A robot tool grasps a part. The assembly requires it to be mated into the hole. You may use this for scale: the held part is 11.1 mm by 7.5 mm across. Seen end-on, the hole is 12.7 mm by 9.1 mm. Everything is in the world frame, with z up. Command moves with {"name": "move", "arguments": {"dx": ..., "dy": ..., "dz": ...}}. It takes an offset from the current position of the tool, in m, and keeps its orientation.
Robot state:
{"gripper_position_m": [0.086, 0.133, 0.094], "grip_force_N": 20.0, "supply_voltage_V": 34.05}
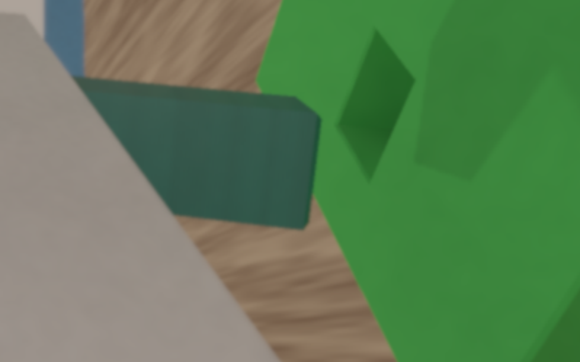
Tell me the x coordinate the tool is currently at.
0.086
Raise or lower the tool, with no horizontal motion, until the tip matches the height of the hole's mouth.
{"name": "move", "arguments": {"dx": 0.000, "dy": 0.000, "dz": -0.009}}
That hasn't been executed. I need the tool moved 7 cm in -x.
{"name": "move", "arguments": {"dx": -0.070, "dy": 0.000, "dz": 0.000}}
